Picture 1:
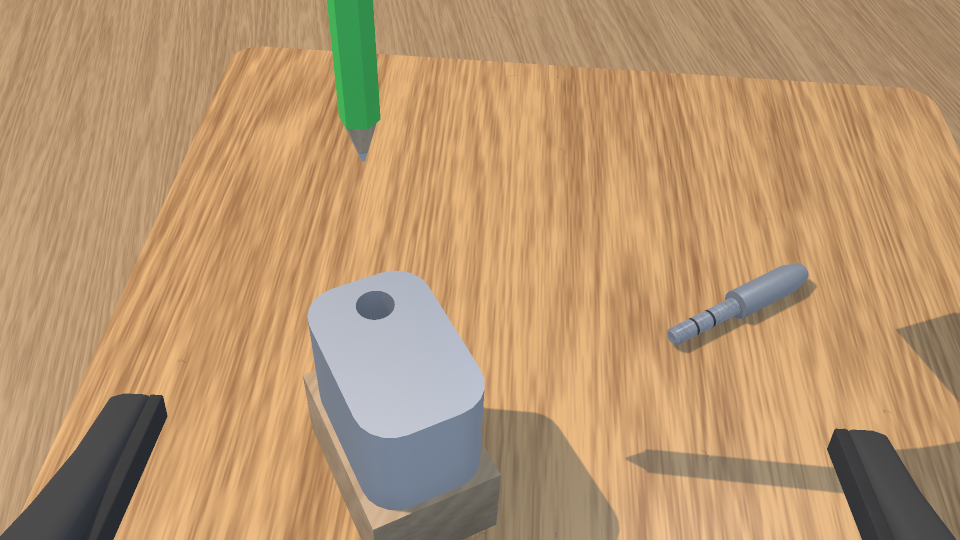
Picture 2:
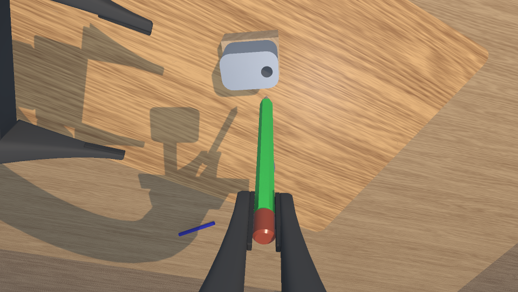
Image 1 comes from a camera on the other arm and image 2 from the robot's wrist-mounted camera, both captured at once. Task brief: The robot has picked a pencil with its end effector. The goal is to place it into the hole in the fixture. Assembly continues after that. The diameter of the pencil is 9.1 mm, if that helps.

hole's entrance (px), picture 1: (375, 305)
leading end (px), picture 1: (363, 160)
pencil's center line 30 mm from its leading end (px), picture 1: (353, 45)
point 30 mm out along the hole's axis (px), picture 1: (369, 223)
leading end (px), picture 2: (266, 96)
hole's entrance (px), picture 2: (266, 71)
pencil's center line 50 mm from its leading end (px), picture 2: (265, 132)
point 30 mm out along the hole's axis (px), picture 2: (266, 85)
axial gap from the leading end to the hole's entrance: 49.7 mm
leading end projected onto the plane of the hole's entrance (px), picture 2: (266, 71)
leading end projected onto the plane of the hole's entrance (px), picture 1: (374, 305)
